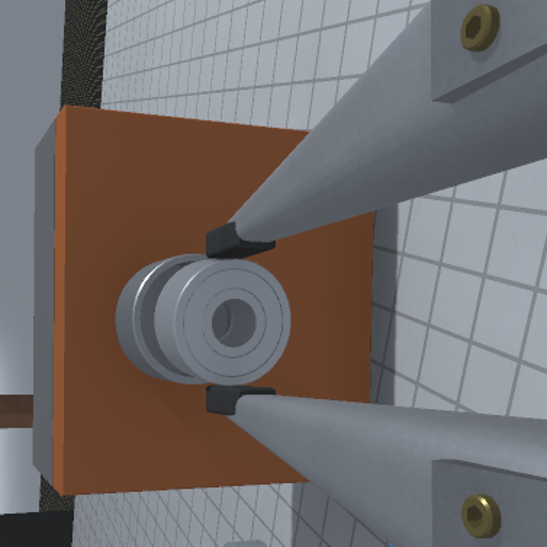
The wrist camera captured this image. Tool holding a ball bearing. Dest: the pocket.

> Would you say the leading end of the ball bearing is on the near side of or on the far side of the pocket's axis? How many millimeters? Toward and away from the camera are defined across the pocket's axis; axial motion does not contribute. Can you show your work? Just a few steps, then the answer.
Leading end at [210, 319], pocket at [195, 319]
Gap along the axis ≈ 9.8 mm
Pushed straight in, it lands at [196, 320]
Its miss has a component of 0.5 px to the far side
Scale that way ≈ 3.67 px/mm
Offset = 0.5 / 3.67 = 0.1 mm
So: far side, 0.1 mm
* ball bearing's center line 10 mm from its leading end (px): [227, 321]
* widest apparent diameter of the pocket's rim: 116 px
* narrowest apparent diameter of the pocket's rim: 107 px
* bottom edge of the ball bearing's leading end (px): [211, 378]
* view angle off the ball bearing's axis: 22°
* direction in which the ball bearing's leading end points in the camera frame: [-0.31, -0.11, 0.95]
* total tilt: 4°
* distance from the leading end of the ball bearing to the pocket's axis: 0.2 mm
